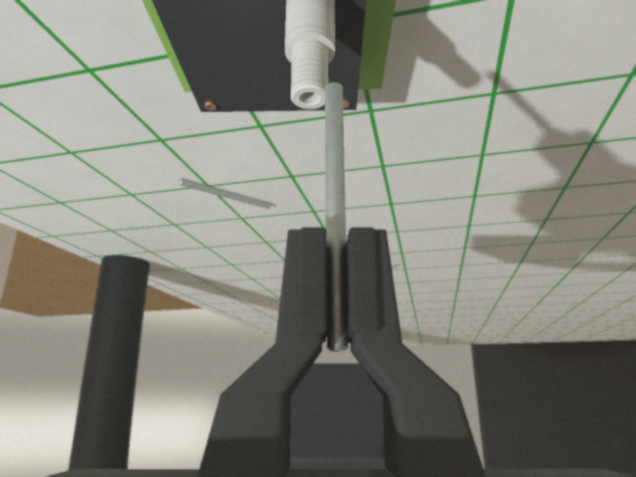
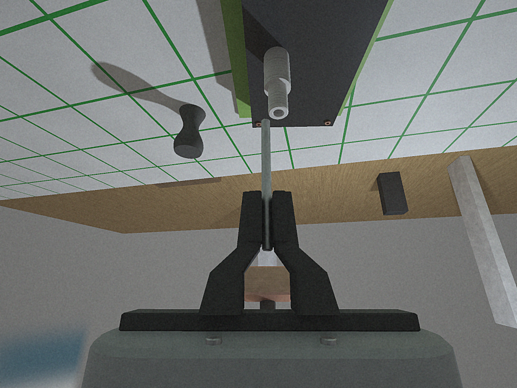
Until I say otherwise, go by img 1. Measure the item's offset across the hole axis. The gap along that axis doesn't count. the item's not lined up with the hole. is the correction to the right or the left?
to the left
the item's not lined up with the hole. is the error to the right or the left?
to the right
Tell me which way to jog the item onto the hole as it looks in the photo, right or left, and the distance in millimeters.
Left, 6 millimeters
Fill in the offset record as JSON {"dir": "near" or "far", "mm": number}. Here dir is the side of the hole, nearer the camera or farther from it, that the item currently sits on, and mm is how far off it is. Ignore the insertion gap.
{"dir": "near", "mm": 5}
